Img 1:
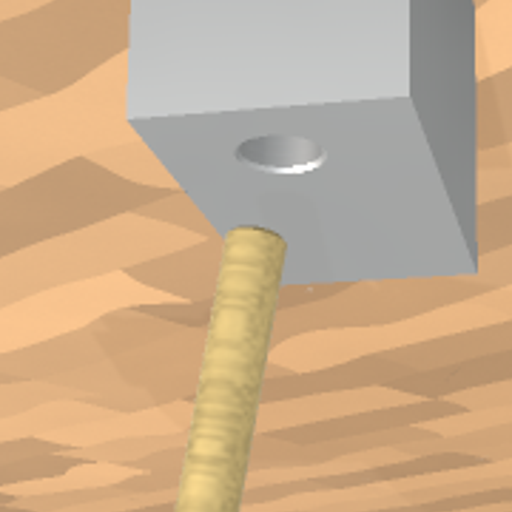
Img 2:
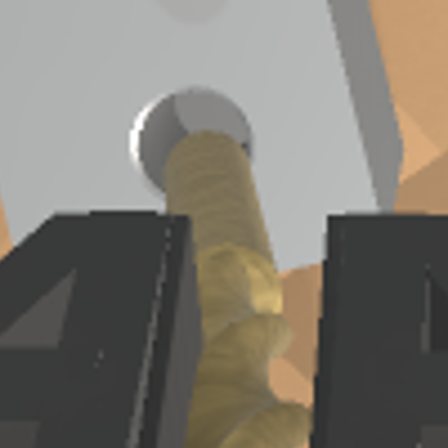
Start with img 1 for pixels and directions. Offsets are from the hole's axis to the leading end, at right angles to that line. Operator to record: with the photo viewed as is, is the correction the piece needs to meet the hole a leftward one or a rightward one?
Rightward

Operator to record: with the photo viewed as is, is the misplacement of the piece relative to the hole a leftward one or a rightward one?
Leftward

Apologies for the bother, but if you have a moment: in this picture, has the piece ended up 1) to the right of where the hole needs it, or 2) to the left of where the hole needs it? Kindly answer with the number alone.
2

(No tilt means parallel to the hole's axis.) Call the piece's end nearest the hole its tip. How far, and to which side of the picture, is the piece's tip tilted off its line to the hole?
9° to the right

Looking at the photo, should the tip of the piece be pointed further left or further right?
It should be pointed further left.

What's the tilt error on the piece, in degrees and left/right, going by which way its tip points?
9° right
